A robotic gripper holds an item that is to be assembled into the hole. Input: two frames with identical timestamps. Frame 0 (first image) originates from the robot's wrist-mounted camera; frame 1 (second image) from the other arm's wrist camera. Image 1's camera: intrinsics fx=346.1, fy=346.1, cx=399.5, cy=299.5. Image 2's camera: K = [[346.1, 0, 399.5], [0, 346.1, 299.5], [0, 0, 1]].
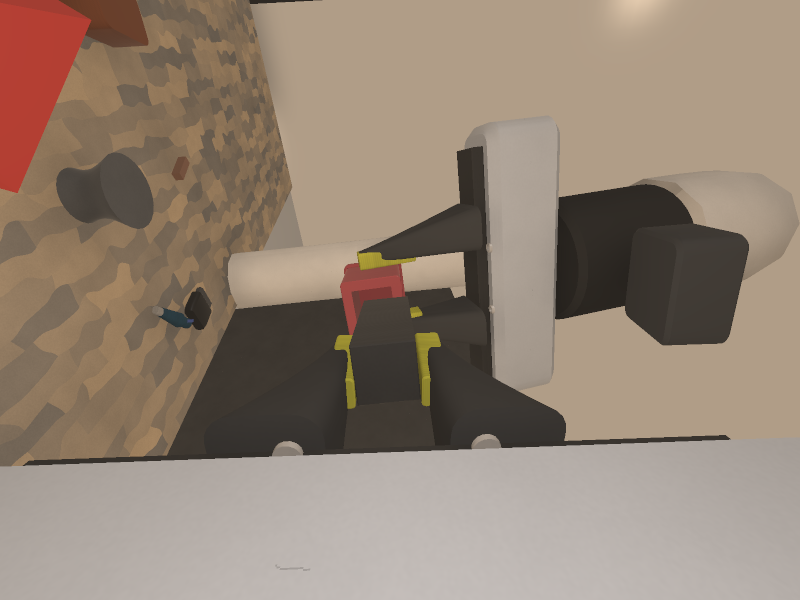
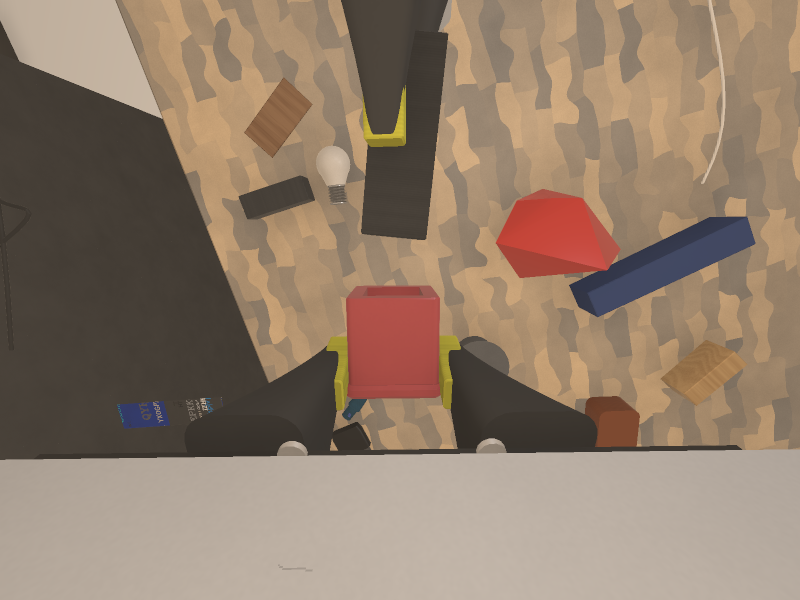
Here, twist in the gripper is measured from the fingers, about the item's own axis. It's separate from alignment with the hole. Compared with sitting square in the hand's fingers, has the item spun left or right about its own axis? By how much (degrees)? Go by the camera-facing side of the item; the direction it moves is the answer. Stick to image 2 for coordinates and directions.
5 degrees right

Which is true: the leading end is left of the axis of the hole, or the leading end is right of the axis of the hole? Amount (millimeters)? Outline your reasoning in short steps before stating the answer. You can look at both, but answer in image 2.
Leading end at (394, 237), hole at (393, 291)
Gap along the axis ≈ 17.7 mm
Pushed straight in, it lands at (395, 294)
Its miss has a component of 1.7 px right
Scale that way ≈ 3.06 px/mm
Offset = 1.7 / 3.06 = 0.6 mm
=> 0.6 mm right

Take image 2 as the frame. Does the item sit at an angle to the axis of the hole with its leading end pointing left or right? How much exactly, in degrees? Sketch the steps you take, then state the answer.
Leading end at (394, 237)
50 mm back along its center line: (410, 59)
If it were straight, that would be at (393, 57)
The difference has a component of 17.9 px right
At about 3.53 px/mm, that's 17.9 / 3.53 = 5.1 mm
Its back end leans asin(5.1 / 50) = 6° that way, so its leading end points left
=> 6 degrees left

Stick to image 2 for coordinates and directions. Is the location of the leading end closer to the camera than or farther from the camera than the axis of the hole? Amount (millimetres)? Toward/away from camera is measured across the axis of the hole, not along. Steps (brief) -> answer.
Image 2: leading end at (394, 237), hole at (393, 291)
Image 1: leading end at (388, 318), hole at (374, 307)
Let g be the gap along the axis, d the offset away from image 2's camera, and s the offset to the right in image 2
s ≈ 0.6 mm
In image 2 it looks 16.5 mm out along the axis: 0.99 g + 0.15 d = 16.5
In image 1 it looks 6.4 mm across the axis (right is positive): -0.97 d - 0.24 s = 6.4
Solving: g = 17.7 mm, d = -6.7 mm
=> 6.7 mm closer

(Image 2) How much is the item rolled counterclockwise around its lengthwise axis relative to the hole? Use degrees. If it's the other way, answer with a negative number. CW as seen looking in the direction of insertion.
-2

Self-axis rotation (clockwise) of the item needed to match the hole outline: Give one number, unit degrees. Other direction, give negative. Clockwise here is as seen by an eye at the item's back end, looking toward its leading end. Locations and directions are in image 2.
-2

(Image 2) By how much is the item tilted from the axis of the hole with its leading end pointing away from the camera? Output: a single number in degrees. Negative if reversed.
0
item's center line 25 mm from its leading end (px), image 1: (387, 339)
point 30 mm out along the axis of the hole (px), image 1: (371, 334)
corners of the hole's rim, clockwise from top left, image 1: (351, 291), (391, 286), (396, 322), (357, 327)
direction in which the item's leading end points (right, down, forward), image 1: [-0.02, -0.24, 0.97]
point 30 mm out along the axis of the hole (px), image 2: (392, 198)
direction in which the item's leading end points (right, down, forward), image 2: [-0.10, 0.98, 0.17]
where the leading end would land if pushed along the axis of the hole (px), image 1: (388, 304)

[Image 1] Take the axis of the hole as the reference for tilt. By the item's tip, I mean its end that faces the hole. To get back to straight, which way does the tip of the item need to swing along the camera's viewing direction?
Toward the camera
